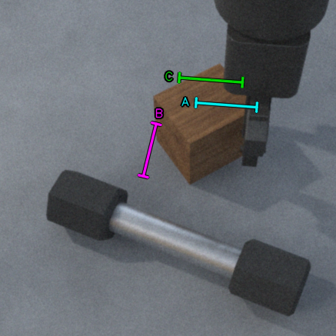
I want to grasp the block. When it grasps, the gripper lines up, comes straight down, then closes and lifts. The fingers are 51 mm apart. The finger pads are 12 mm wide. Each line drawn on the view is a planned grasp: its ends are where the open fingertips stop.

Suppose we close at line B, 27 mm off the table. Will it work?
No
